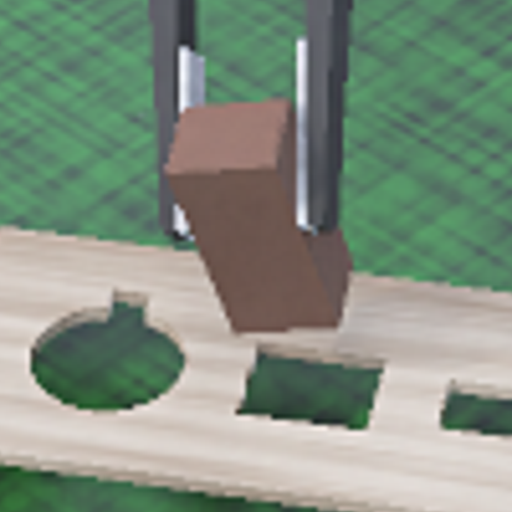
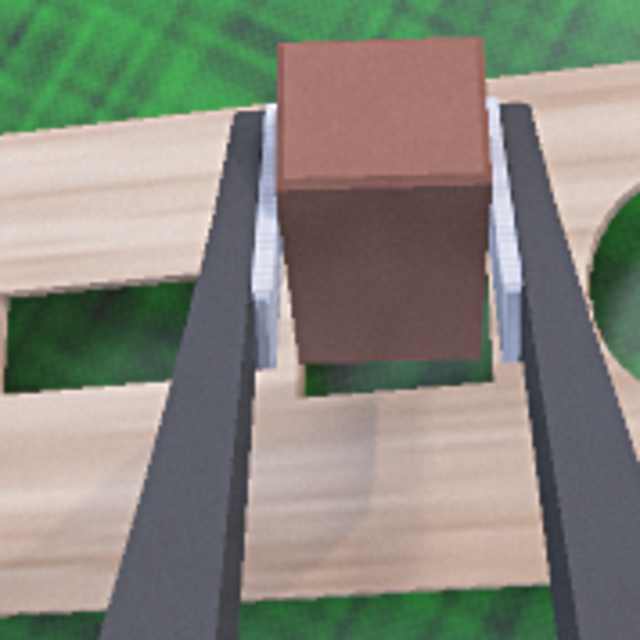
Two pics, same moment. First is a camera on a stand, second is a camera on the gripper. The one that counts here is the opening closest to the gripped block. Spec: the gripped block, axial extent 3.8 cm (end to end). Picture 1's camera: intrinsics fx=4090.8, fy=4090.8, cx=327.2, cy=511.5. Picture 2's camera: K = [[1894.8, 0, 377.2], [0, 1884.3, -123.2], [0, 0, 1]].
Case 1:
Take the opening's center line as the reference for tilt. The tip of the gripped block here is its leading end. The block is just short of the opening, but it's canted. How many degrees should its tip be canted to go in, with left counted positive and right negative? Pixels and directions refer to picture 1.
+15°

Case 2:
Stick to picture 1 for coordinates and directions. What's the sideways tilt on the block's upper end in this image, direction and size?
Left, 15°

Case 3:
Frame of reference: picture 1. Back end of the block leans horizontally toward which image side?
Left

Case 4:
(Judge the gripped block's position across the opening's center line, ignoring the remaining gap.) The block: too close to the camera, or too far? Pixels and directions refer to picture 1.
Too far

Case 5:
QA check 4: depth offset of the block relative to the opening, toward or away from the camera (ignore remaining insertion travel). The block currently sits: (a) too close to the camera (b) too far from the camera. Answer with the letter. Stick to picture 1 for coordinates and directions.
b

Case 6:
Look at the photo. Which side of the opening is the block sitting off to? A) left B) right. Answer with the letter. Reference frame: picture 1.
A

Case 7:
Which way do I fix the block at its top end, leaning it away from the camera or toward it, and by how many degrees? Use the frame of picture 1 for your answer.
Away from the camera, 6°
